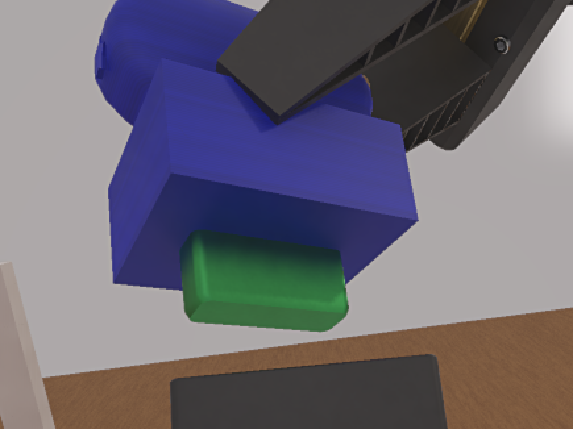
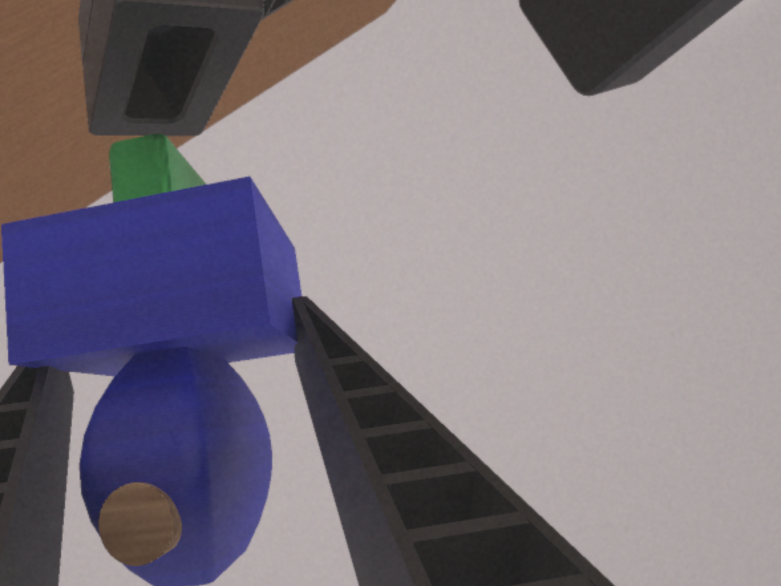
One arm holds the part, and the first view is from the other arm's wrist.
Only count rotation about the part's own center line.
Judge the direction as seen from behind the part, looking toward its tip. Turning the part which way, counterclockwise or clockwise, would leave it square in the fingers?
clockwise
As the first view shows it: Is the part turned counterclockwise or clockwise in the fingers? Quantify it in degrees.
clockwise, 15°
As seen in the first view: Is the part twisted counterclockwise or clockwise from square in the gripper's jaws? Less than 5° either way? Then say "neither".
clockwise
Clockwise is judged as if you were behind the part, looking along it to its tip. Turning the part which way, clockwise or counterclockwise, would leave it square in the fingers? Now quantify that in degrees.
clockwise, 15°
